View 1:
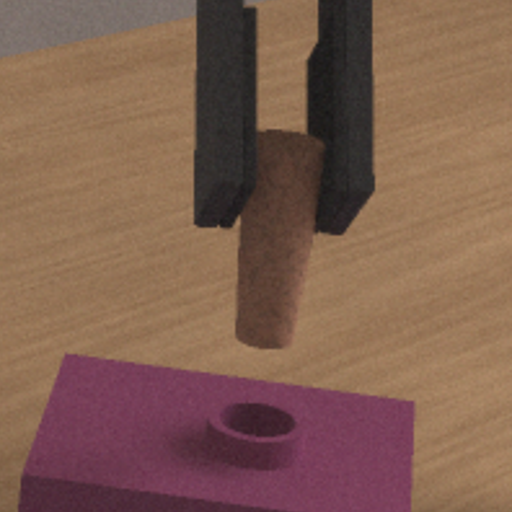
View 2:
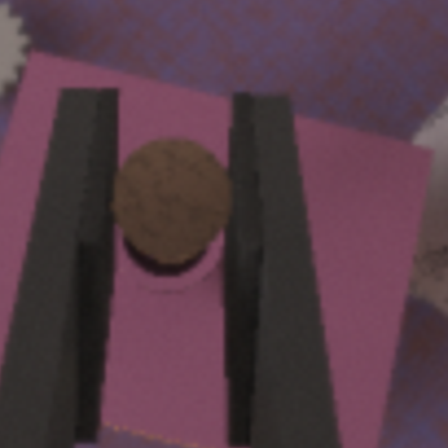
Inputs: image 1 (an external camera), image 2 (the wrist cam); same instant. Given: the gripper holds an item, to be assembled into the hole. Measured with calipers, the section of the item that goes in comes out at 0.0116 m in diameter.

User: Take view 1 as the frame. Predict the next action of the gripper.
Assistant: It's lined up and straight, so guide it straight in.
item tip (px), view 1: (264, 338)
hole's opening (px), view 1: (257, 419)
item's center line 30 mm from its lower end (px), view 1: (285, 157)
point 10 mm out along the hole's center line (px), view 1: (264, 361)
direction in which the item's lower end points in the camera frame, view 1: [-0.10, 0.98, 0.19]
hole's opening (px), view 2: (166, 230)
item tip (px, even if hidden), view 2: (170, 220)
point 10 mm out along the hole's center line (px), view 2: (167, 223)
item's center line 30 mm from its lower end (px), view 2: (171, 199)
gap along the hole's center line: 13.9 mm
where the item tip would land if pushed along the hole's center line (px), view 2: (169, 230)
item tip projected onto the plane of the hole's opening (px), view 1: (254, 419)
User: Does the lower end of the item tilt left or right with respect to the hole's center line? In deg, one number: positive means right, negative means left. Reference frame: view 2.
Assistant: 0
